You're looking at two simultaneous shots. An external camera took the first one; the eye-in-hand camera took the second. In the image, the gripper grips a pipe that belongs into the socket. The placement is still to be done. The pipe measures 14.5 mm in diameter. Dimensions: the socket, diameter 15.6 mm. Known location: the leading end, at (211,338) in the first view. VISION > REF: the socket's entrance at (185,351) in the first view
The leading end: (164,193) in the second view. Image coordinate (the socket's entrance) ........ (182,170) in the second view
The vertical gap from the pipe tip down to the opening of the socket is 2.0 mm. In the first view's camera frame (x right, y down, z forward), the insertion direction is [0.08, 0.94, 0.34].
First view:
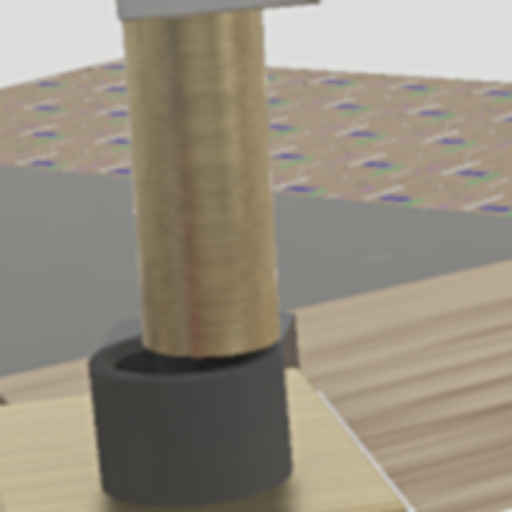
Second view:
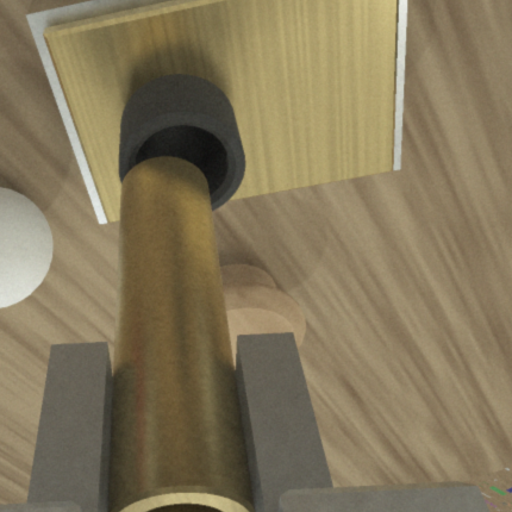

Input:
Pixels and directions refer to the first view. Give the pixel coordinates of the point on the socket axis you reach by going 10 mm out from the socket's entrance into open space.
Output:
(176,260)
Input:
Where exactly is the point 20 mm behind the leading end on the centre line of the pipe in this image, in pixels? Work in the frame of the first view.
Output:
(200,150)
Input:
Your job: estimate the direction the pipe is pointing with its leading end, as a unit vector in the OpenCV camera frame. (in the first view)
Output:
[0.04, 0.94, 0.34]
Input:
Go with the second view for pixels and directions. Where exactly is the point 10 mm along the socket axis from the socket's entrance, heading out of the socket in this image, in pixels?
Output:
(185,206)
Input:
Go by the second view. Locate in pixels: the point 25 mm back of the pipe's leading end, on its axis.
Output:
(170,307)
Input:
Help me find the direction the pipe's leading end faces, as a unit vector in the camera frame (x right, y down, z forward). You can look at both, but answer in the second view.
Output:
[-0.03, -0.64, 0.77]
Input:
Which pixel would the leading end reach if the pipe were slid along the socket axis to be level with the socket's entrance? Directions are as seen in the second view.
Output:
(164,186)
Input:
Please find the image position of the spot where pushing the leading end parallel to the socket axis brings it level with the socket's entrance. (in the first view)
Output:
(213,356)
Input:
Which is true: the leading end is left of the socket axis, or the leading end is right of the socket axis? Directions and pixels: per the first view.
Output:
Right
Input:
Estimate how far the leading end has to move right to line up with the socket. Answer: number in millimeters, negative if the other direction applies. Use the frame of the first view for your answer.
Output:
-2.9
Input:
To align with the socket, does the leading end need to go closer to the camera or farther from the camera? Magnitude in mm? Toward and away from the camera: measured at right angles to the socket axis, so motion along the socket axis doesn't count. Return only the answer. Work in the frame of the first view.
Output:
3.1 mm farther
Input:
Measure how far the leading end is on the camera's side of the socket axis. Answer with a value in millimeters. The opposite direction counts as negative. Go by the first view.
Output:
3.1
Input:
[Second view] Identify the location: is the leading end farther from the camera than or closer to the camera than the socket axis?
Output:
Farther
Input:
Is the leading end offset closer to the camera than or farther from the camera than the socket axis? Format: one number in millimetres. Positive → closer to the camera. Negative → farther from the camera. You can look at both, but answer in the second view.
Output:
-2.9
